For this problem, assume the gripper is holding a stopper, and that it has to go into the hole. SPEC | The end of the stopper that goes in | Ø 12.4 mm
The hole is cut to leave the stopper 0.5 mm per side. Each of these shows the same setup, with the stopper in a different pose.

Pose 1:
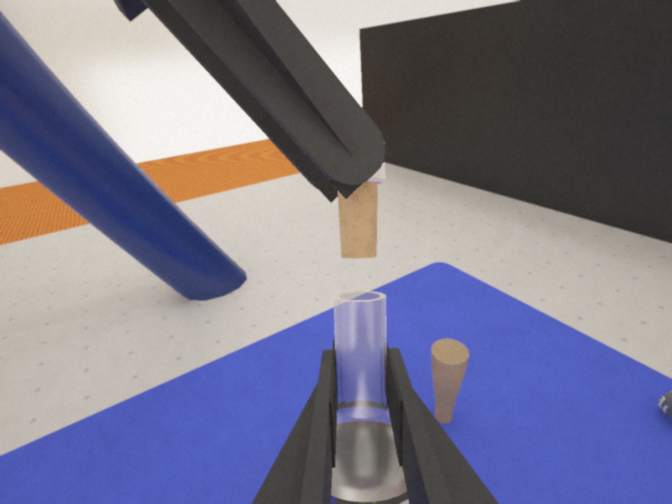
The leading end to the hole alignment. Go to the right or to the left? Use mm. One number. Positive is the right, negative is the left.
0.0

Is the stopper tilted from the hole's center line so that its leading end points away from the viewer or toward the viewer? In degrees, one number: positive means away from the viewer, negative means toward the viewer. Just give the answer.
0

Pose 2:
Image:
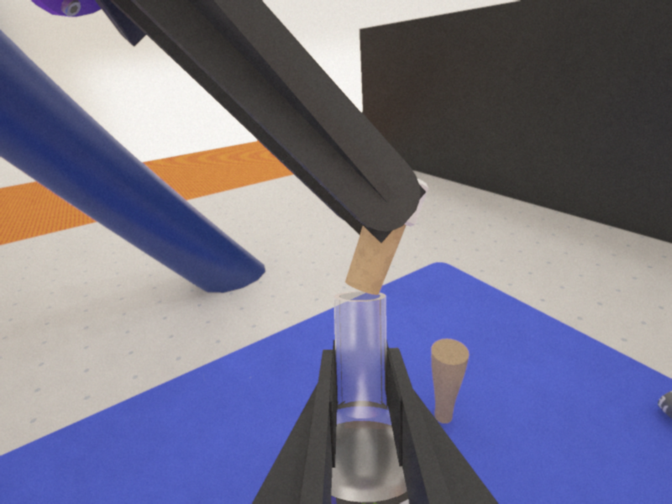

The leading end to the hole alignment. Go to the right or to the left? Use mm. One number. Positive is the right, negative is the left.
-0.7

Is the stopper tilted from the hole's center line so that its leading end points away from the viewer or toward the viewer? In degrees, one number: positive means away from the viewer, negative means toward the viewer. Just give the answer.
1

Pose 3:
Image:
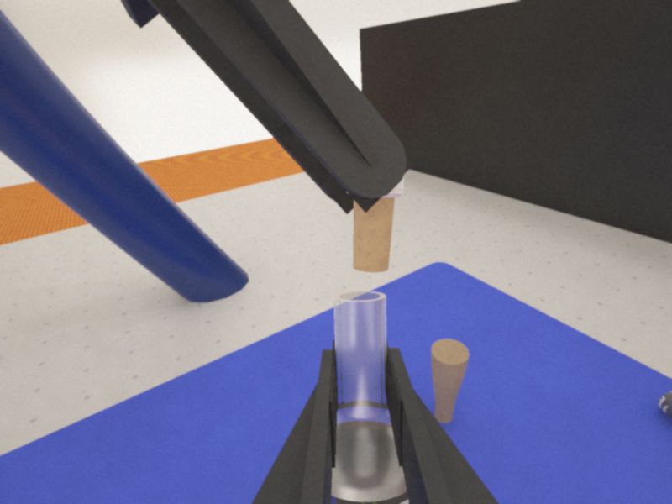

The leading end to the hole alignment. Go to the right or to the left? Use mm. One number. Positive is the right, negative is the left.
-3.7

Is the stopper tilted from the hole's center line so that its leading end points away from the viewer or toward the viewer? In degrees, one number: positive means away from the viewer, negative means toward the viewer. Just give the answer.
7

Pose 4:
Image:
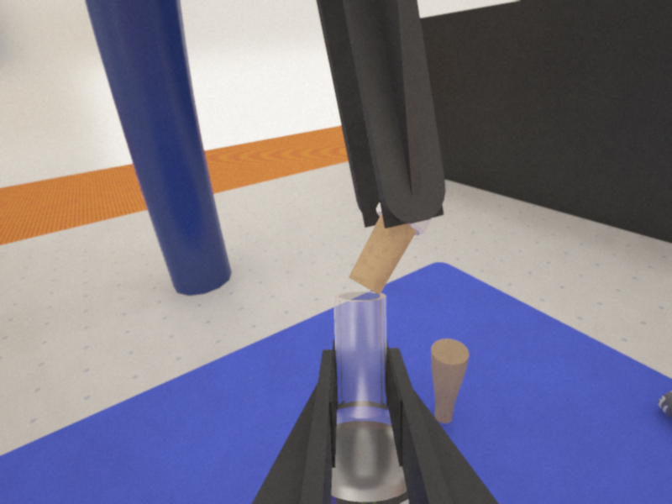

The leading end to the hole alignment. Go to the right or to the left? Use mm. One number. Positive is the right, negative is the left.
-1.4

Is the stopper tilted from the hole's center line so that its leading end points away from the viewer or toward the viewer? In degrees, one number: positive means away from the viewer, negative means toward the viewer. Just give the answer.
-11

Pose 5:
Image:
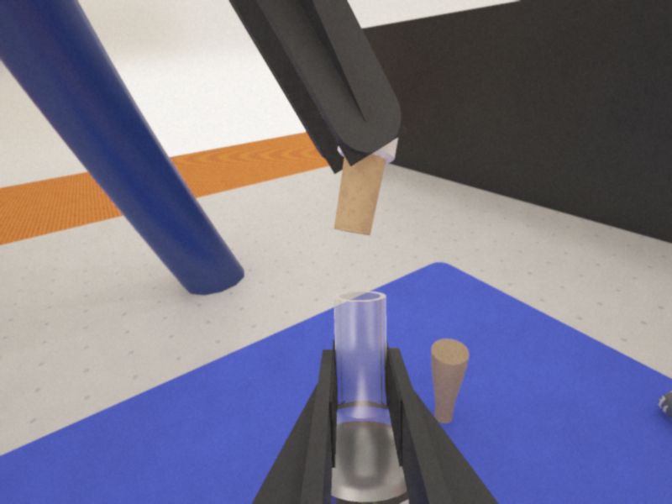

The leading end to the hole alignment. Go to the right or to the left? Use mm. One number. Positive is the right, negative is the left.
2.0

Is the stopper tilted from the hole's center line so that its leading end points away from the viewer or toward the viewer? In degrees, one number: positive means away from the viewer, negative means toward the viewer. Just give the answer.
-3

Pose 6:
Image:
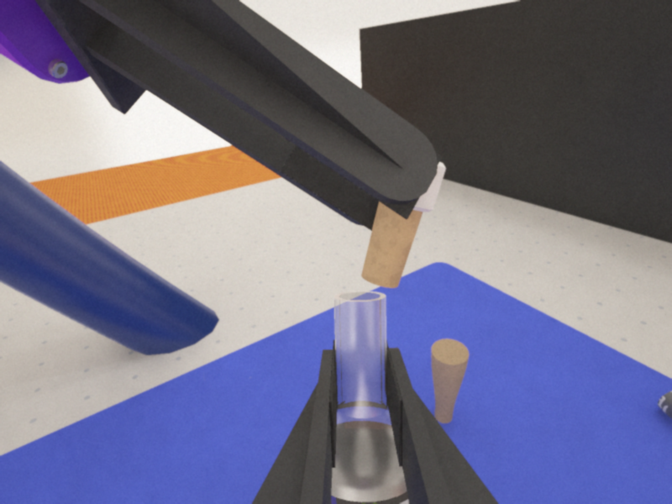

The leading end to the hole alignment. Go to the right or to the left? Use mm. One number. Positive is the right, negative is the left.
-6.2

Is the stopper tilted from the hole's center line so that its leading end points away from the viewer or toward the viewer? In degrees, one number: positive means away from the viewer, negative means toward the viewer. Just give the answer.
8

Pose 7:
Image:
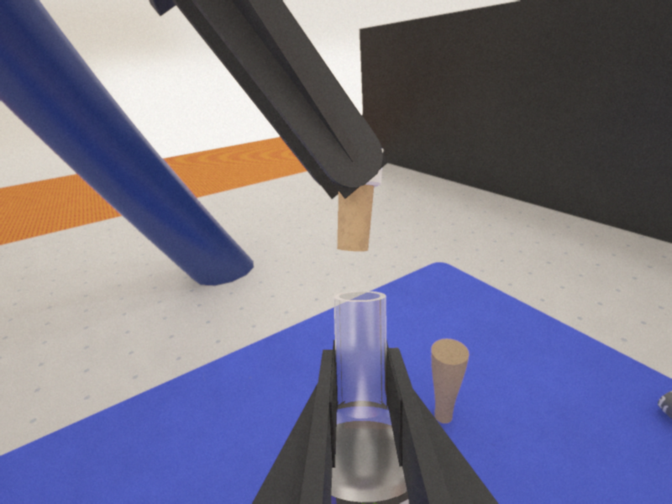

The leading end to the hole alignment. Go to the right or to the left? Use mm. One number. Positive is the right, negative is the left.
2.1

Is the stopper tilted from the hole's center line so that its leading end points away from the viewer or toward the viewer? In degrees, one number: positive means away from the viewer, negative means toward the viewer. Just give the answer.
2

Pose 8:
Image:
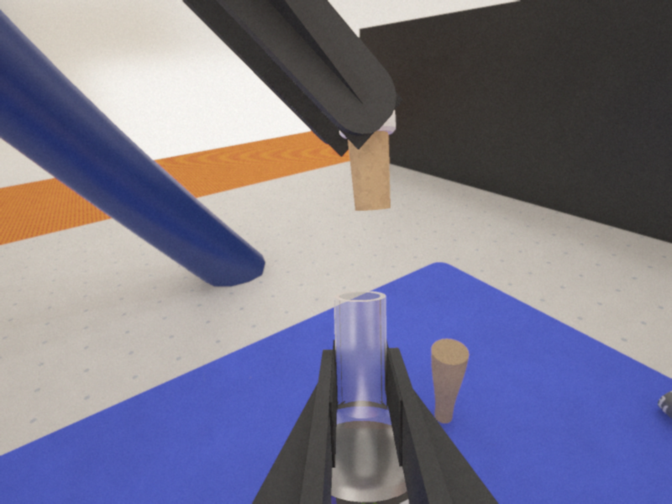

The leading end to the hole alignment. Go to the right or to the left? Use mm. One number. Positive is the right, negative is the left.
-4.7

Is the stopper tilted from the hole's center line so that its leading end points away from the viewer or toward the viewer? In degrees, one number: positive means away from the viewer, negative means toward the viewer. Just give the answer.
5
